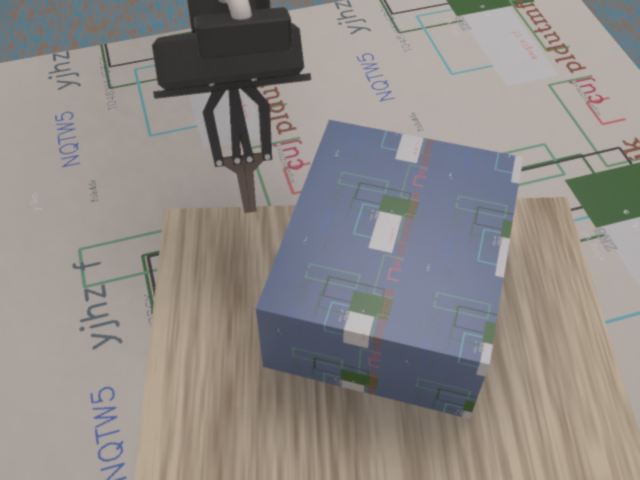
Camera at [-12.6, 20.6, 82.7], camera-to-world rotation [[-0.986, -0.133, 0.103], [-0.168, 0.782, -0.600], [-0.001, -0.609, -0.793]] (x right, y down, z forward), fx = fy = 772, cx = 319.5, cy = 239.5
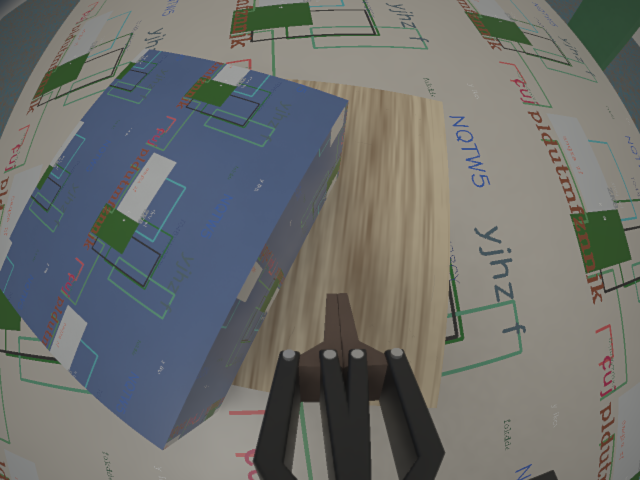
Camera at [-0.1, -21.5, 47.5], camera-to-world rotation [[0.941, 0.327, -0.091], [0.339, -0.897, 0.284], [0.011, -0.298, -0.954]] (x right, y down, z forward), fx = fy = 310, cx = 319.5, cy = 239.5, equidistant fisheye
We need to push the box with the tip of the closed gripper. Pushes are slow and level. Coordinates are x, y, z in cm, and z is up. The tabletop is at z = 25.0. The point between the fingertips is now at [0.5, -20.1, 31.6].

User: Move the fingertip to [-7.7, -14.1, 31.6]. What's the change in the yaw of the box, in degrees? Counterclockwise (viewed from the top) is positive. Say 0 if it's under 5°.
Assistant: 11

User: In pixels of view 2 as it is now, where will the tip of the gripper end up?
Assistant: [239, 167]

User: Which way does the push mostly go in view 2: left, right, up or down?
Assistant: up

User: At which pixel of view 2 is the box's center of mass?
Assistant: [161, 220]

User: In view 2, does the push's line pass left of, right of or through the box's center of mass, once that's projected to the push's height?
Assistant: Right of it
